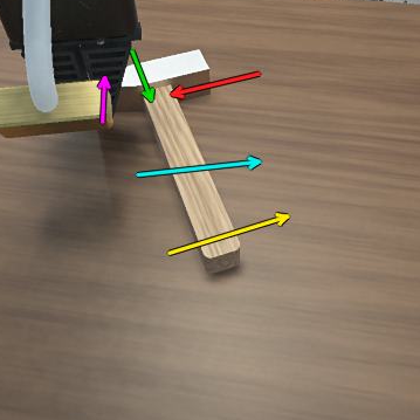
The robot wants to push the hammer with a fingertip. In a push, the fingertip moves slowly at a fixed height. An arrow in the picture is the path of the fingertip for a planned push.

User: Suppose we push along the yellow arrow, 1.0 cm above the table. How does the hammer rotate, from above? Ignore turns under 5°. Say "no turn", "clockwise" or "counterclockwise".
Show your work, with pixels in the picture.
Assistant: The push goes from [169, 253] to [287, 216].
In the picture, it goes mostly right.
The center of mass is at [159, 90].
The push's line passes below the center of mass.
Pushing right, below the center of mass, turns it counterclockwise.
Answer: counterclockwise
